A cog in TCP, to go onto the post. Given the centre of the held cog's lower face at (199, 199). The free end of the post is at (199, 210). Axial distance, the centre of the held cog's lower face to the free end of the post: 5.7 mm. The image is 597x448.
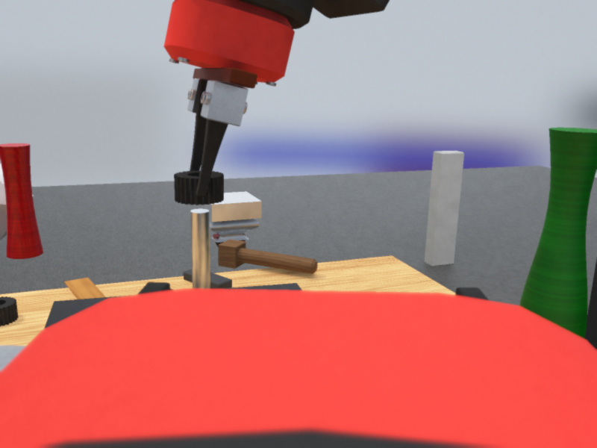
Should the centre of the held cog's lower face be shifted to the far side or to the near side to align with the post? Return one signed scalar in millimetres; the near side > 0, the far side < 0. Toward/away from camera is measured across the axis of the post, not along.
0.0
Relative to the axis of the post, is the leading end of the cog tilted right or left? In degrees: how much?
0°
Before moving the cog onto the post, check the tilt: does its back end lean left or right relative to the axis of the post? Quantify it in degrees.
0°
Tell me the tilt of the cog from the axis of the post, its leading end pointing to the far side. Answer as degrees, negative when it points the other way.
0
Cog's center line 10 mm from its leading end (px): (199, 180)
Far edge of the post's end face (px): (199, 208)
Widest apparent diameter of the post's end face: 19 px
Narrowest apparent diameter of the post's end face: 4 px
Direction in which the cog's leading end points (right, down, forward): [-0.02, 0.97, 0.25]
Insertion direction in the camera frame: [-0.02, 0.97, 0.25]
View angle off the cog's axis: 78°
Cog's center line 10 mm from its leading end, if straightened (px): (199, 180)
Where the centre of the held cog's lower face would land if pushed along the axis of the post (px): (199, 210)
